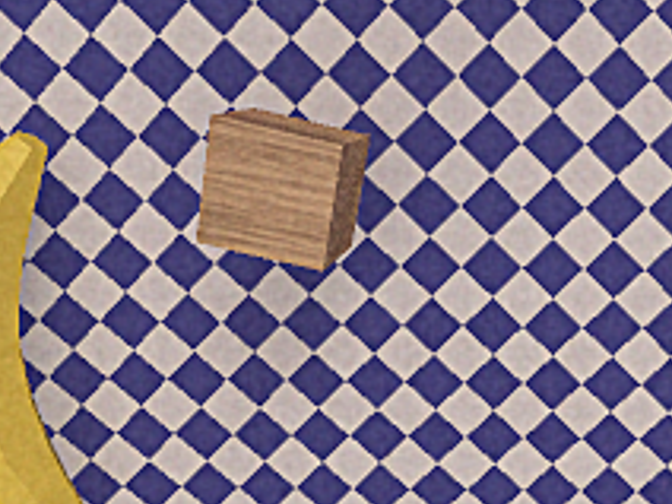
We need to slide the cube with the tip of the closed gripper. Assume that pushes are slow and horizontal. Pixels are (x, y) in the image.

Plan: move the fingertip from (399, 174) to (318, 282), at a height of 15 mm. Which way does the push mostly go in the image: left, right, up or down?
down

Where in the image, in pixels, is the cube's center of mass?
(287, 186)

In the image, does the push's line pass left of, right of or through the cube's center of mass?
Right of it

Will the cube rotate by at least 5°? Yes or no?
Yes
